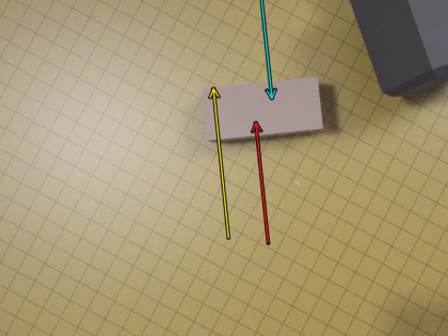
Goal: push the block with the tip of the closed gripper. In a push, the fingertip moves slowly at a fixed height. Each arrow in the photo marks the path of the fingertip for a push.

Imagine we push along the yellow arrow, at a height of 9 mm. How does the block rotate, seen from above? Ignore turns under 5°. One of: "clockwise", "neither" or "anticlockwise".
clockwise
